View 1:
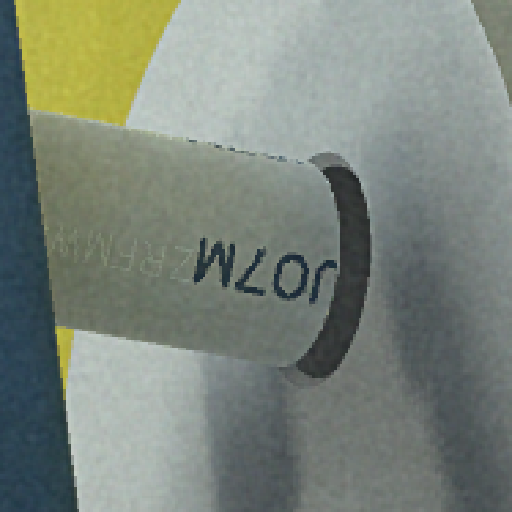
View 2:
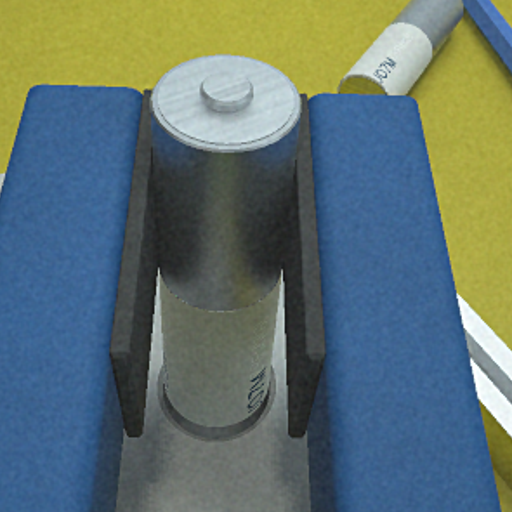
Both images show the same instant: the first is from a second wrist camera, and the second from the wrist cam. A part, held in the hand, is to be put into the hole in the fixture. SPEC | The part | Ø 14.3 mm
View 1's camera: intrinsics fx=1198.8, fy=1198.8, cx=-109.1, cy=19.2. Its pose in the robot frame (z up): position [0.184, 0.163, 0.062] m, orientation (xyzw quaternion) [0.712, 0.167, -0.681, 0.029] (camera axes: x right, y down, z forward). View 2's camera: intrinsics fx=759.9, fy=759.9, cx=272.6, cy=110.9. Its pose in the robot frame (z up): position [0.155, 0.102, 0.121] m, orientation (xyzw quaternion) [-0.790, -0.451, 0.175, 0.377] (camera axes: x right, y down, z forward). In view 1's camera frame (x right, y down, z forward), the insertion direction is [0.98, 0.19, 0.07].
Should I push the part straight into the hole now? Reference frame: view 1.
Yes. It's lined up and straight, so slide it straight in.
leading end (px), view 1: (295, 263)
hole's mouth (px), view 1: (312, 267)
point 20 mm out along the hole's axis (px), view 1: (34, 217)
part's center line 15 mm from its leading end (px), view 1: (88, 224)
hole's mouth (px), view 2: (216, 383)
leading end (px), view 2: (217, 378)
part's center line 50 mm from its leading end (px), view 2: (226, 97)
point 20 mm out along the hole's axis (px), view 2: (219, 297)
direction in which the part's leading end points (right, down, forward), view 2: [-0.07, 0.76, 0.65]
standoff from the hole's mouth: 1.2 mm
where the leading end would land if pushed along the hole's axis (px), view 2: (216, 382)
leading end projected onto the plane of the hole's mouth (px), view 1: (311, 266)
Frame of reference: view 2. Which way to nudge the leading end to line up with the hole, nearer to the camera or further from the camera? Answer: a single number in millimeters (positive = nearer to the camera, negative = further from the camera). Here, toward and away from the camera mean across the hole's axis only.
0.1
